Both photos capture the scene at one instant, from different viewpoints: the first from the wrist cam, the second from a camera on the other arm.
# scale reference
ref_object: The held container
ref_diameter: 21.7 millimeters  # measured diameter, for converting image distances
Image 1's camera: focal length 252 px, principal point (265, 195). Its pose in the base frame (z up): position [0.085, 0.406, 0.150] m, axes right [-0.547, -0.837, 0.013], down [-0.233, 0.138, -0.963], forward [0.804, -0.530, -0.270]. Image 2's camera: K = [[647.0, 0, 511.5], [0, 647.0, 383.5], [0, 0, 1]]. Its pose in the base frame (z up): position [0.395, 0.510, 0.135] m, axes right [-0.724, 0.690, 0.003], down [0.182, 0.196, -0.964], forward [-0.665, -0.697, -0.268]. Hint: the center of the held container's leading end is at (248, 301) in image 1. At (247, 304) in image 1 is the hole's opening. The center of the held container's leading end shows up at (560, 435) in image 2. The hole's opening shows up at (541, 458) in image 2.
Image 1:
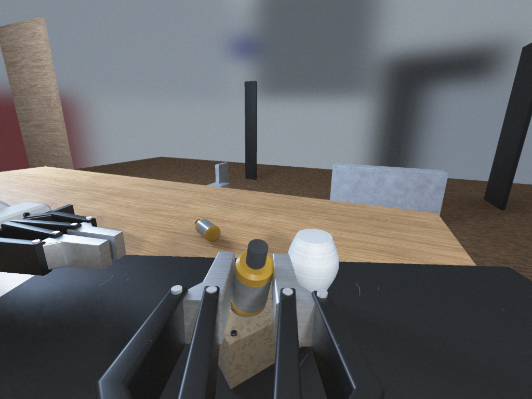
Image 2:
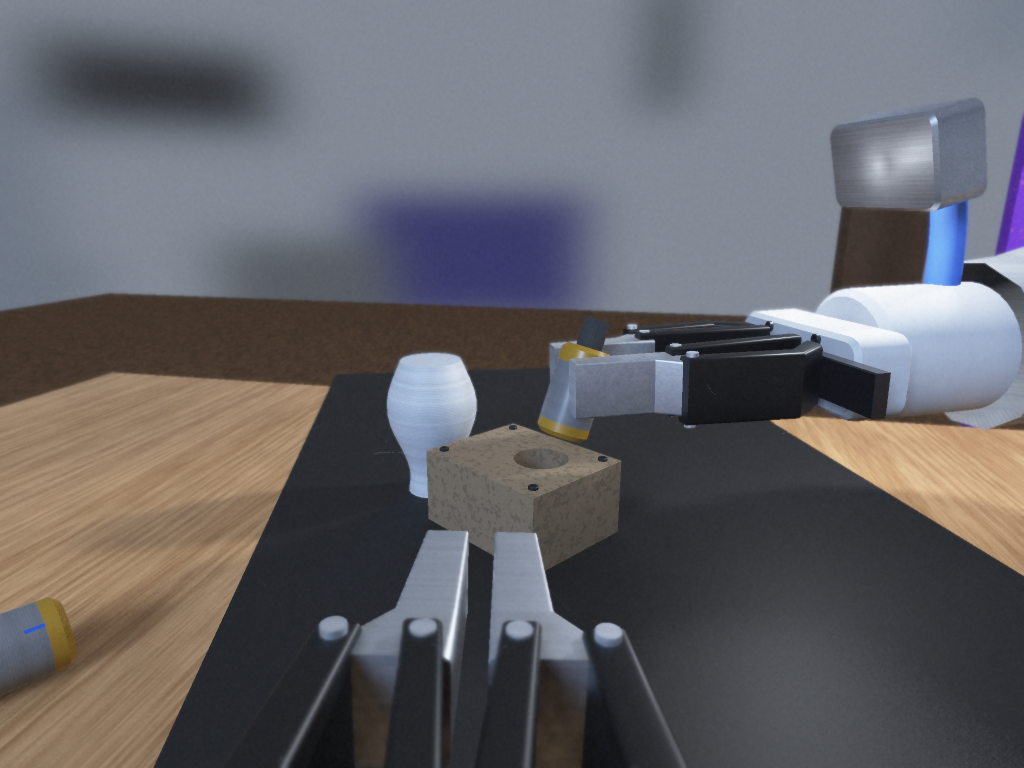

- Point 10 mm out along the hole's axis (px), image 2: (541, 435)
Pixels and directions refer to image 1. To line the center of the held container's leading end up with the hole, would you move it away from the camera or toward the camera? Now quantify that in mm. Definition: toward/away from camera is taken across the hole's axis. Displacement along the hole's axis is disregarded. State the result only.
Away, 8.7 mm
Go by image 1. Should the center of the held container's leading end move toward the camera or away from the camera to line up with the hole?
Away
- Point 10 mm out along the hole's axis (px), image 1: (247, 291)
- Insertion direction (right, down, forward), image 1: [-0.01, 0.96, 0.27]
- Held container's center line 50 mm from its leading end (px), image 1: (258, 246)
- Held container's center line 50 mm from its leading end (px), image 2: (597, 320)
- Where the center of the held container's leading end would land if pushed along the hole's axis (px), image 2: (560, 455)
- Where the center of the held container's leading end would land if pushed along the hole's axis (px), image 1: (248, 313)
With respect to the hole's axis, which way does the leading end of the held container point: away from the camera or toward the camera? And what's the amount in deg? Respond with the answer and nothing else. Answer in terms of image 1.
Away, 19°
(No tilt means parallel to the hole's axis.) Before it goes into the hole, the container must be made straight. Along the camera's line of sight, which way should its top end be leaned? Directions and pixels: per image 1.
Away from the camera
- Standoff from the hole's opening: 9.2 mm
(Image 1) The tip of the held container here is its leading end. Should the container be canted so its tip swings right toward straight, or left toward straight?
Right
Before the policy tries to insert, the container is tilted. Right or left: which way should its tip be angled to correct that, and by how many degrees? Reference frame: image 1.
Right, 6 degrees
